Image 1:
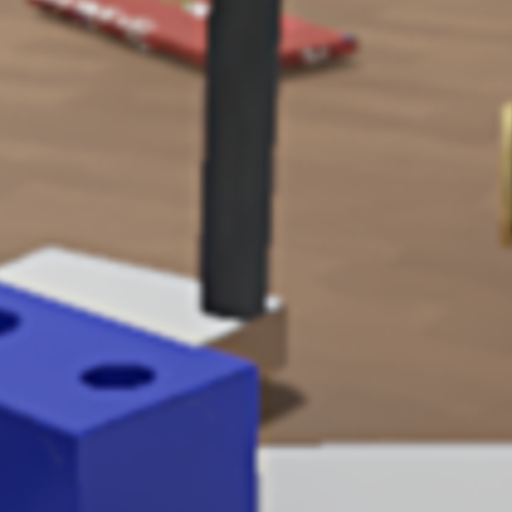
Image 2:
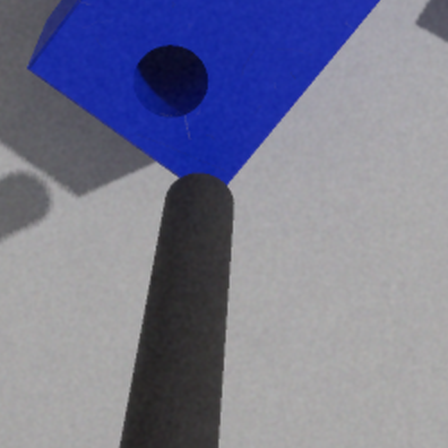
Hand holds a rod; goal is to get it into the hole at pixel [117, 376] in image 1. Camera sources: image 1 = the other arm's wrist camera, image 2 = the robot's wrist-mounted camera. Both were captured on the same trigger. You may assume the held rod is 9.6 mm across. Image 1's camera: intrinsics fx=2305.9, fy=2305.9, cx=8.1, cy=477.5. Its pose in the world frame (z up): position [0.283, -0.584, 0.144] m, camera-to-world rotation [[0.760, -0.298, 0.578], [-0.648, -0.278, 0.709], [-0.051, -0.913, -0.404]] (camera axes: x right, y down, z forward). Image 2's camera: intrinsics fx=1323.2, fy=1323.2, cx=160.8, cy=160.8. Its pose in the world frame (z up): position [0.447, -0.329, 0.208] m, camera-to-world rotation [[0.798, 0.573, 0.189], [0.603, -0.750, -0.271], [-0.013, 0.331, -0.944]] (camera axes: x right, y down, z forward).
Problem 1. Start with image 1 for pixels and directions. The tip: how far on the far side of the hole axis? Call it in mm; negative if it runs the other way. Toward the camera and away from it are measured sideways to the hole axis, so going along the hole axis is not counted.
1.6
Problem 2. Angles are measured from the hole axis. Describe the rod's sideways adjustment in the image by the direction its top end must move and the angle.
Left, 3°
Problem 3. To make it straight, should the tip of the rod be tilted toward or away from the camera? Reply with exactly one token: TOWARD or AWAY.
TOWARD
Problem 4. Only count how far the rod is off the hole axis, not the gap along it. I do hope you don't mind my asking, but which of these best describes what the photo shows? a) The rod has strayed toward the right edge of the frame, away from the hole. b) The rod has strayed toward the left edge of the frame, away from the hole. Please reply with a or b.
a
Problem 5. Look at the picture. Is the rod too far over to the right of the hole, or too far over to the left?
right
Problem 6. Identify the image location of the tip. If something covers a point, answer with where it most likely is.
x=232, y=307
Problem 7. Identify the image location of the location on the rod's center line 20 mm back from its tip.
x=238, y=165
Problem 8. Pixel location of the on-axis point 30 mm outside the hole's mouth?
x=110, y=159
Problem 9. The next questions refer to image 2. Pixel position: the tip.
x=199, y=204
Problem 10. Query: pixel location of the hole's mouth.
x=170, y=81
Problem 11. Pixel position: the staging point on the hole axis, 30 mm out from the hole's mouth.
x=169, y=151
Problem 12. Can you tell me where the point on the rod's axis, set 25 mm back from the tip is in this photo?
x=188, y=291
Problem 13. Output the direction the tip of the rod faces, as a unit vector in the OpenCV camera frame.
[0.08, -0.38, 0.92]
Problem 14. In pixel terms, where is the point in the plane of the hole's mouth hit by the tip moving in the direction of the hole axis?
x=198, y=182
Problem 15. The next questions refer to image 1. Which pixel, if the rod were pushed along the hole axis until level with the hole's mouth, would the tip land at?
x=233, y=369
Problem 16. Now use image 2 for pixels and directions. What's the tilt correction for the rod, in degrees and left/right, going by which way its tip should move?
4° left
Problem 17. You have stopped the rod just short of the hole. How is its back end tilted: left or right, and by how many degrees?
Left, 4°
